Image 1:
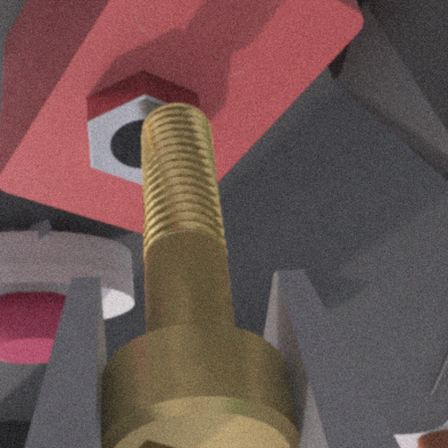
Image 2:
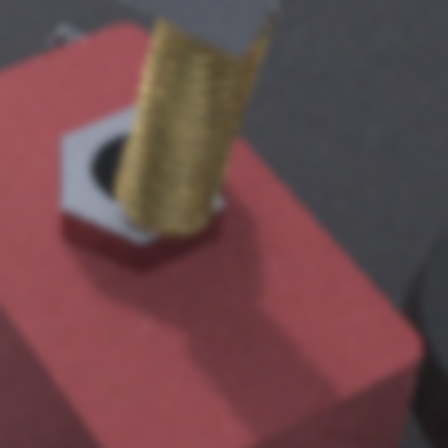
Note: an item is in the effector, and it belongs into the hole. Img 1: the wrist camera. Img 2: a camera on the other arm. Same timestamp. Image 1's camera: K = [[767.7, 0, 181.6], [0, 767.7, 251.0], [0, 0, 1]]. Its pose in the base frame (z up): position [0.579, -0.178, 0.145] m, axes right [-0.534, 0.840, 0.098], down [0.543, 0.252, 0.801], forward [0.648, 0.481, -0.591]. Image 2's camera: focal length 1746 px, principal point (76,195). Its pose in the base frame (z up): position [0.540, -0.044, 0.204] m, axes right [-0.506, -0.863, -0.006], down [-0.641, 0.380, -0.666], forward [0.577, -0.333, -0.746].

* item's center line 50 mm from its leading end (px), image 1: (193,374)
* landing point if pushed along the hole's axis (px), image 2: (164,213)
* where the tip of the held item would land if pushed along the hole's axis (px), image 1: (174,119)
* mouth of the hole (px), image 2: (140,168)
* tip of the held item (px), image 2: (165,199)
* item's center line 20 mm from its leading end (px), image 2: (198,80)
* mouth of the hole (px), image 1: (145,144)

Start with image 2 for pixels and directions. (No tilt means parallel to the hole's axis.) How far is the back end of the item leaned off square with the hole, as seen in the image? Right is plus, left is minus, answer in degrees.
8°
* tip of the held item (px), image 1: (176,129)
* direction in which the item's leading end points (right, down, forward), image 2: [-0.14, 0.64, 0.75]

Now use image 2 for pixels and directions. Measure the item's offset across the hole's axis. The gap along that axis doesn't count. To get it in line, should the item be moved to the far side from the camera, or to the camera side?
To the far side from the camera, 7.2 mm.
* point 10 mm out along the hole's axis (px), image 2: (142,110)
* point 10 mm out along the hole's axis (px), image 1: (149,187)

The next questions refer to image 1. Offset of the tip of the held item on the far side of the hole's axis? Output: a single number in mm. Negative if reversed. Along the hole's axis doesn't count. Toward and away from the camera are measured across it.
-5.4

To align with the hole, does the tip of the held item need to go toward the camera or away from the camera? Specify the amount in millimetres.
away, 5.4 mm

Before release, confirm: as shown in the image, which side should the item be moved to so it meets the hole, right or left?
Left

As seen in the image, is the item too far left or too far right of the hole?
Too far right

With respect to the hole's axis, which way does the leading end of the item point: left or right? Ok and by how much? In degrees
right, 2°

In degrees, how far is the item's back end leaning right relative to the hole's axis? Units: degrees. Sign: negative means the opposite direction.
-2
